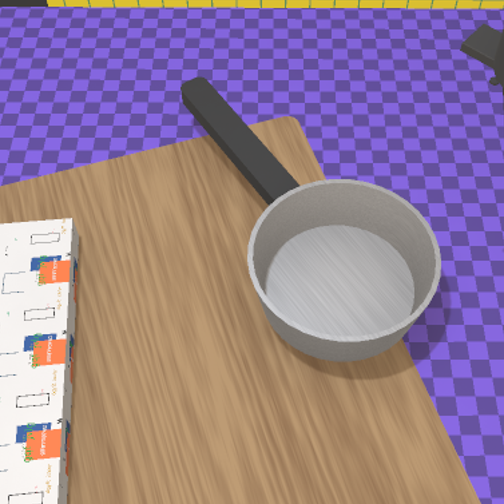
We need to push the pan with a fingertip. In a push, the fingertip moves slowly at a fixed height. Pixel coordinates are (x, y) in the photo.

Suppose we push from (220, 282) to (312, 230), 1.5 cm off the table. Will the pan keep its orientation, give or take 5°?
No.
